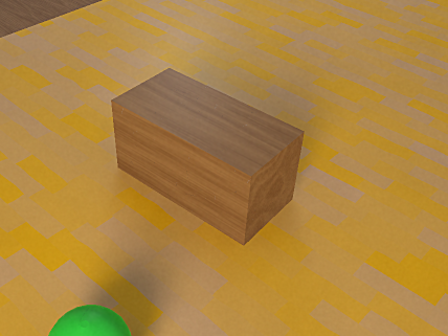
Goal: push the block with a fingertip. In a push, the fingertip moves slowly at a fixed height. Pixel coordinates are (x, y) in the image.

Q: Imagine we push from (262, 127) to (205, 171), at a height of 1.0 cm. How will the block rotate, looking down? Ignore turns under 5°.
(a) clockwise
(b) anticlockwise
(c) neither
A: c
